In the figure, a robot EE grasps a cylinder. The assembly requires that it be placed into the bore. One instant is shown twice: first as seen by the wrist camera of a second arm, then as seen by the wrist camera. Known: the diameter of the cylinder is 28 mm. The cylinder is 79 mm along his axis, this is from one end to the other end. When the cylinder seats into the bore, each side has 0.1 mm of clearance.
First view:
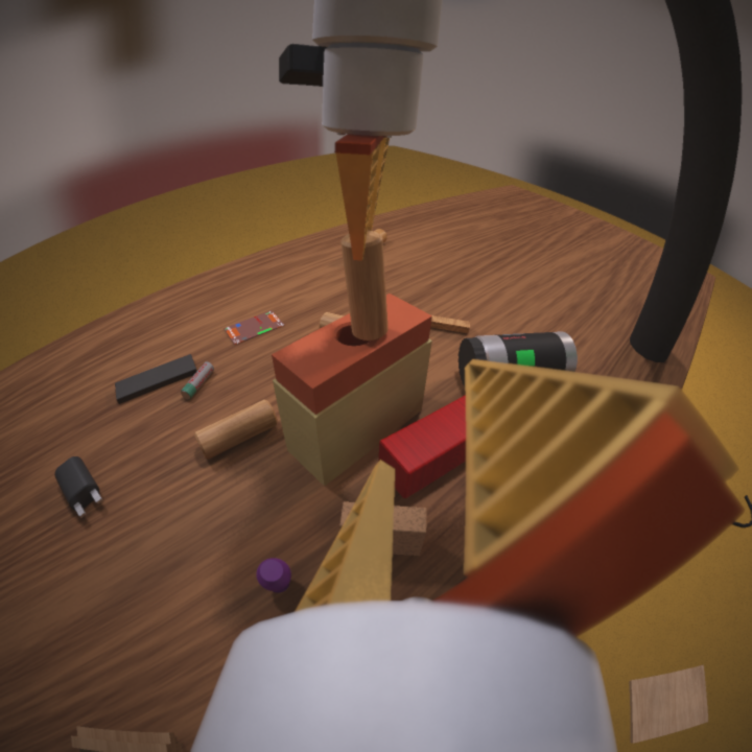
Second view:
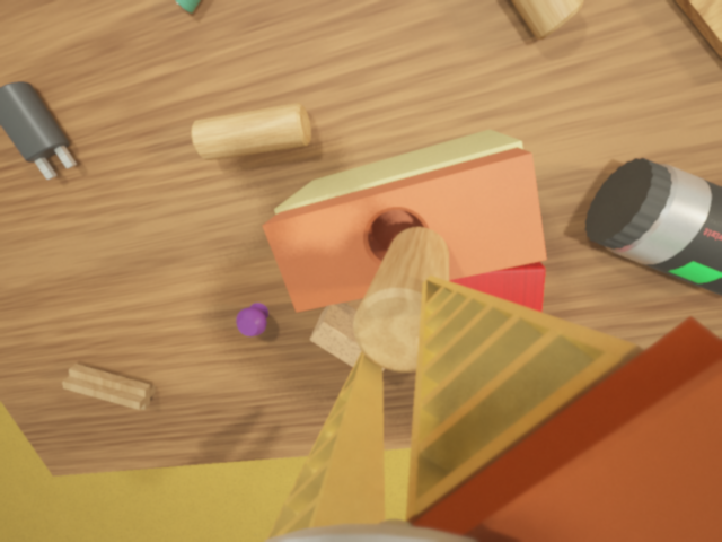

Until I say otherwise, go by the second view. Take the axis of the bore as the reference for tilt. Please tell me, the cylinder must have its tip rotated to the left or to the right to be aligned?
To the left.

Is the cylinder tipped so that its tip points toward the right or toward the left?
Its tip points toward the right.

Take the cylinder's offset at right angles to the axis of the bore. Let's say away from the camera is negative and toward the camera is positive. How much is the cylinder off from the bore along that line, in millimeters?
-6.2 mm

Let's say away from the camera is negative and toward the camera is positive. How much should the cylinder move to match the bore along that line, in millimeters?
+6.2 mm

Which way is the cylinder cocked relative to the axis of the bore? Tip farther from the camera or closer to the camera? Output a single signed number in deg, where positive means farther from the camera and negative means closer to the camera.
3

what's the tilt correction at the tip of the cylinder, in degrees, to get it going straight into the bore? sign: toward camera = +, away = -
+3°

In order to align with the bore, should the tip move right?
No
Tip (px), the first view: (370, 331)
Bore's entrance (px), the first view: (354, 333)
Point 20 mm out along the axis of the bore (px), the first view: (354, 311)
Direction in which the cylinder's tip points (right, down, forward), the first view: [0.05, 0.74, 0.67]
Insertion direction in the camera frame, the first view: [-0.05, 0.74, 0.67]
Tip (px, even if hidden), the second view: (418, 255)
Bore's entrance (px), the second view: (396, 239)
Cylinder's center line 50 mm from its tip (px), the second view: (408, 296)
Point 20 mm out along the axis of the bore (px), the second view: (394, 254)
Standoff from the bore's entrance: 2.3 mm
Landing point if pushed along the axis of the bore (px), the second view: (418, 253)
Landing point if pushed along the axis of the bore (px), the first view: (370, 333)

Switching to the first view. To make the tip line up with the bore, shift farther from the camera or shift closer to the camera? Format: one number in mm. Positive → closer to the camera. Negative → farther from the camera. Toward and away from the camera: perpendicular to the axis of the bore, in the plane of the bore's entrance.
-0.6
